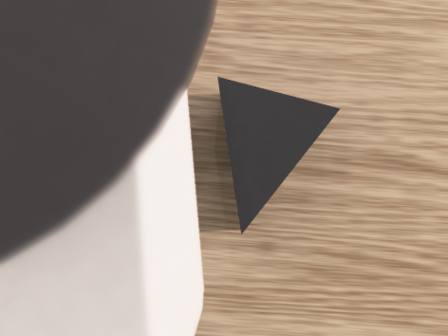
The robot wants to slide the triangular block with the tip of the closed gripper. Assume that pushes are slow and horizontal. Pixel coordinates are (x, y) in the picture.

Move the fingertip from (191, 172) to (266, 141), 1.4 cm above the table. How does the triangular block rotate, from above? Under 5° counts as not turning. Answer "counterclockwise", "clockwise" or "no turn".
no turn

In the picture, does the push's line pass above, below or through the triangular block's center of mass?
Through it

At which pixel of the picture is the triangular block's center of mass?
(264, 143)

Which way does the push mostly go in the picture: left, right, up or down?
right
